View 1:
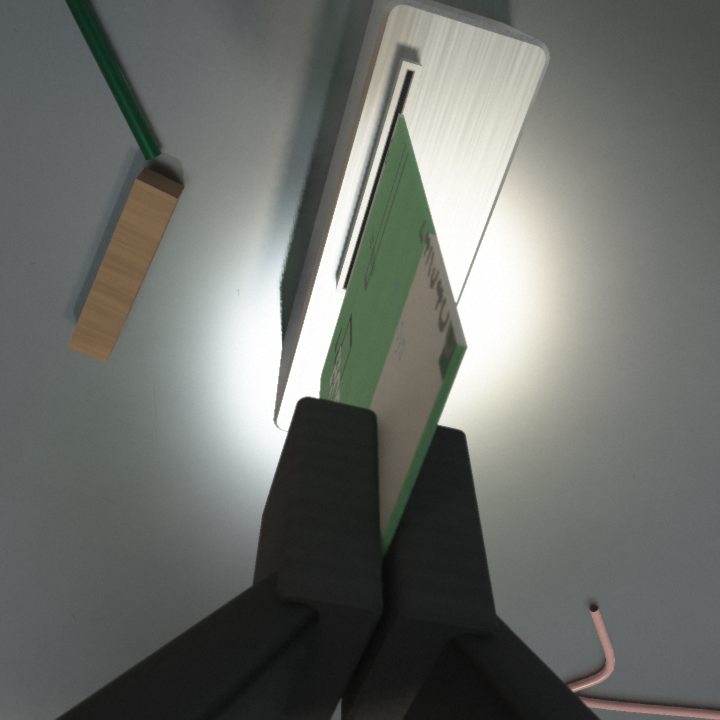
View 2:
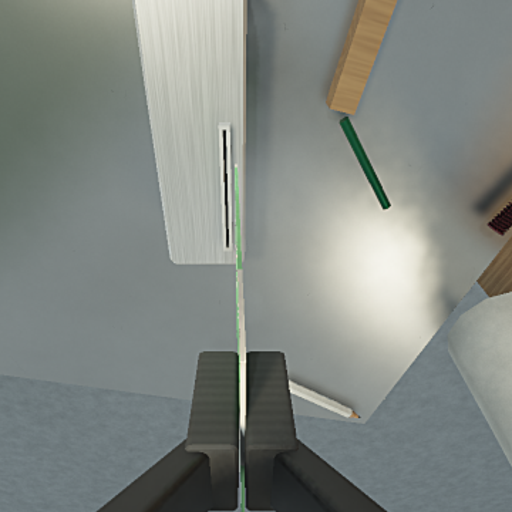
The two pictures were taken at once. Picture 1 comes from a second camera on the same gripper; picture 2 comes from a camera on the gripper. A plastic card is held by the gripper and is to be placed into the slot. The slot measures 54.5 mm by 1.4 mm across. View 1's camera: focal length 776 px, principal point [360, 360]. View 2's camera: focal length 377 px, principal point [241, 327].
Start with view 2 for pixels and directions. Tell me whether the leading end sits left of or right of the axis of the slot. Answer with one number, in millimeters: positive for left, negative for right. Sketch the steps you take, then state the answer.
Leading end at [236, 240], slot at [226, 195]
Gap along the axis ≈ 44.2 mm
Pushed straight in, it lands at [237, 191]
Its miss has a component of 11.4 px right
Scale that way ≈ 2.21 px/mm
Offset = 11.4 / 2.21 = 5.2 mm
Final answer: -5.2

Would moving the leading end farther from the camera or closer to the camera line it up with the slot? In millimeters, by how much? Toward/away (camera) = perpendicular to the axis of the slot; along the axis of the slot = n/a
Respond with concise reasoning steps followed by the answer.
View 2: leading end at [236, 240], slot at [226, 195]
View 1: leading end at [358, 255], slot at [376, 187]
Let g be the gap along the axis, d the offset away from view 2's camera, and s the offset to the right in view 2
s ≈ 5.2 mm
In view 2 it looks 15.1 mm out along the axis: 0.39 g + 0.92 d - 0.03 s = 15.1
In view 1 it looks 11.8 mm out along the axis: 0.28 g - 0.83 d - 0.49 s = 11.8
Solving: g = 44.5 mm, d = -2.3 mm
Final answer: 2.3 mm farther

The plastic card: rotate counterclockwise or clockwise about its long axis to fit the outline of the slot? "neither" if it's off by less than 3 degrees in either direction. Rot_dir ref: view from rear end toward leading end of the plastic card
neither

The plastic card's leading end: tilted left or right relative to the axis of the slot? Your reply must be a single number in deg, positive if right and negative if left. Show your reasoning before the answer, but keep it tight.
Leading end at [236, 240]
50 mm back along its center line: [239, 332]
If it were straight, that would be at [235, 334]
The difference has a component of 4.2 px right
At about 3.75 px/mm, that's 4.2 / 3.75 = 1.1 mm
Its rear end leans asin(1.1 / 50) = 1° that way, so its leading end points left
Final answer: -1

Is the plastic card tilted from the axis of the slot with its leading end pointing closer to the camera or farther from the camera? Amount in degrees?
1 degree farther
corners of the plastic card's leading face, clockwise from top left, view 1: [396, 121], [401, 122], [326, 370], [322, 369]
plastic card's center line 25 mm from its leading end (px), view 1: [359, 312]
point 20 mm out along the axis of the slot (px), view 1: [381, 213]
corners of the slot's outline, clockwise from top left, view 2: [222, 132], [226, 132], [229, 246], [226, 246]
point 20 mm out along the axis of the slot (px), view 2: [224, 215]
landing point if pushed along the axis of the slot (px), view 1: [352, 189]

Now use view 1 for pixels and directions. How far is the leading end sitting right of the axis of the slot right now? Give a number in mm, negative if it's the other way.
-5.6
